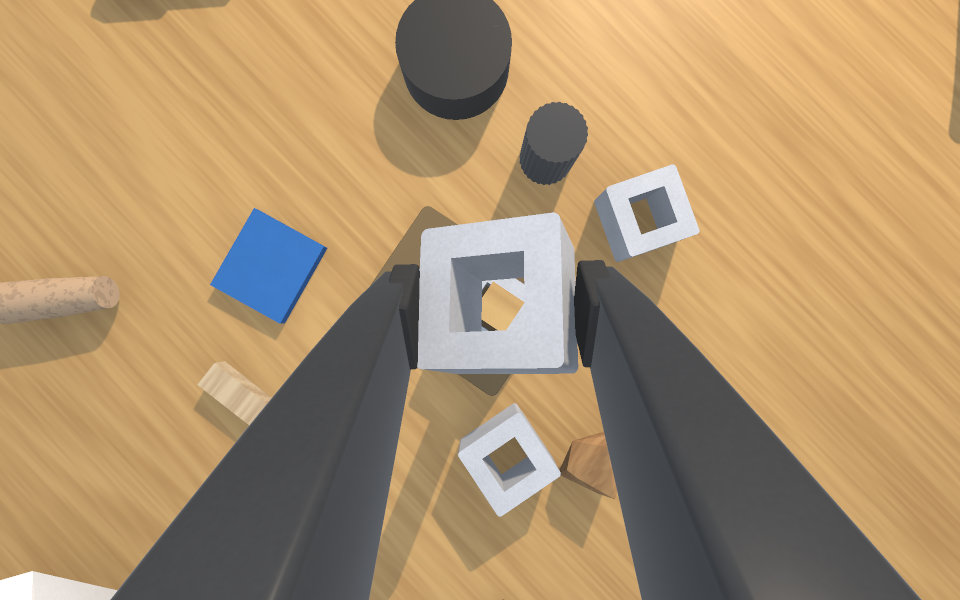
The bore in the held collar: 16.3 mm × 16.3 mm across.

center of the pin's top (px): (498,307)

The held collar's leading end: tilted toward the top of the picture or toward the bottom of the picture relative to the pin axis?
down

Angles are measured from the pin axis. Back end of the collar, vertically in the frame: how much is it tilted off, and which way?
10°, up

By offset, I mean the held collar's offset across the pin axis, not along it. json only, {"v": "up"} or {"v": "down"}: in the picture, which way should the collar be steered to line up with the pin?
{"v": "up"}

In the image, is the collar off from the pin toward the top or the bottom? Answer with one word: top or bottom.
bottom
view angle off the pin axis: 3 degrees

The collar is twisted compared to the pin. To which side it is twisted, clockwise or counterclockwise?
Counterclockwise

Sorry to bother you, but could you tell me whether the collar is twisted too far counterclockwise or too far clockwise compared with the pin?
Counterclockwise
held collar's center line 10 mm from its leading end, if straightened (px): (515,309)

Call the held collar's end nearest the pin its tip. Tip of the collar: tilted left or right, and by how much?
Right by 20°
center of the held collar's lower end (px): (512,310)
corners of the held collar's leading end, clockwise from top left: (456,255), (574,243), (578,373), (452,374)
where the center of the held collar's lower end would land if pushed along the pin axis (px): (507,310)
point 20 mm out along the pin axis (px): (501,306)
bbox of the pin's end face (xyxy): [471, 281, 524, 334]
